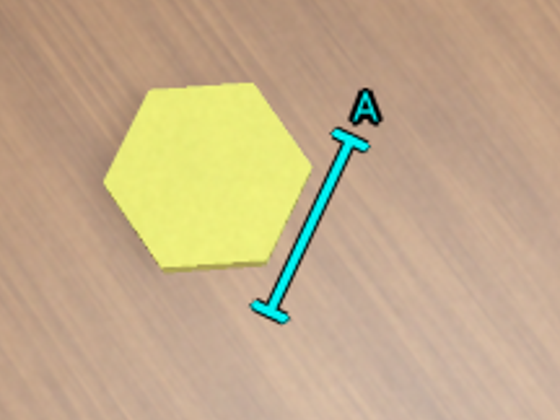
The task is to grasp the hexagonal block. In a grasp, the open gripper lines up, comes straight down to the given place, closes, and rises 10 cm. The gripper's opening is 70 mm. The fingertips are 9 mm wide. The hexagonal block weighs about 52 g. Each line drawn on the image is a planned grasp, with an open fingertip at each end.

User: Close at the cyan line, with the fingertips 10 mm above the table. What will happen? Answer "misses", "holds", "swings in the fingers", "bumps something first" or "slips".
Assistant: misses
